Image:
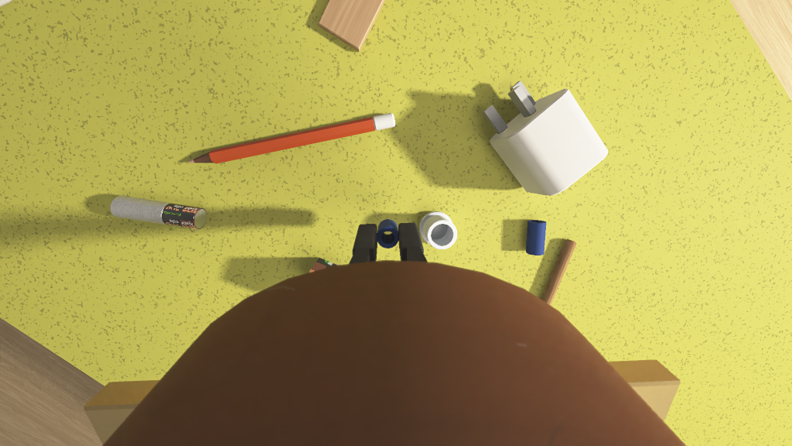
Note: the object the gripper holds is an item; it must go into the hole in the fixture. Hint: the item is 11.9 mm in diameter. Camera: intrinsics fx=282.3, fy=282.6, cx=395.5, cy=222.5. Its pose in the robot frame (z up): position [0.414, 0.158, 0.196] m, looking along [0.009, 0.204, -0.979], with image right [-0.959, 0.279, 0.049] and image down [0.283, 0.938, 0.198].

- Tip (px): [387, 228]
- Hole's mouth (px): [442, 235]
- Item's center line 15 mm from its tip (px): [387, 234]
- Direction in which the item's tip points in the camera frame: [-0.03, -0.18, 0.98]
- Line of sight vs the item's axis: 11.6°
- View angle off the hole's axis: 18.4°
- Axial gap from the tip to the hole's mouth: 6.2 mm
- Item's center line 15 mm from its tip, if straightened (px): [388, 234]
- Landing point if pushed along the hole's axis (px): [387, 226]

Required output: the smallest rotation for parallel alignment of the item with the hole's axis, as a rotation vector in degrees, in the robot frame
[-1, -1, 0]

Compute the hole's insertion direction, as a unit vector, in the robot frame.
[0.00, 0.00, -1.00]

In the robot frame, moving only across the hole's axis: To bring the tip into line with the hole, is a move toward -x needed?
Yes

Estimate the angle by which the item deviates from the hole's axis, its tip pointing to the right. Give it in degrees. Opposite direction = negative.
1.0

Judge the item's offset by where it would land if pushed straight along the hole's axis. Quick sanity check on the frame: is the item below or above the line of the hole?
Above

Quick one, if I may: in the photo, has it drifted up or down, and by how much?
Up, 5.8 mm

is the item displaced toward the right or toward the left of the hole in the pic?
toward the left
